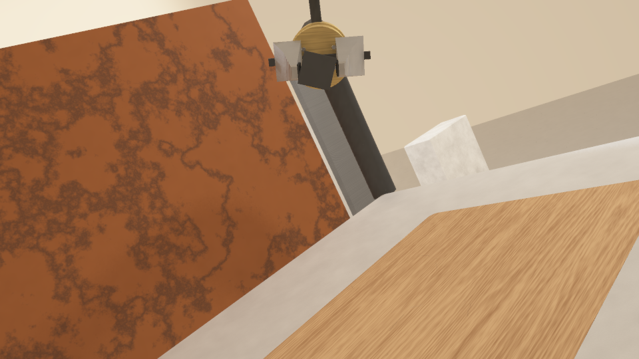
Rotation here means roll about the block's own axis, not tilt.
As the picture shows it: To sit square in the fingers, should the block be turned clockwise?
No
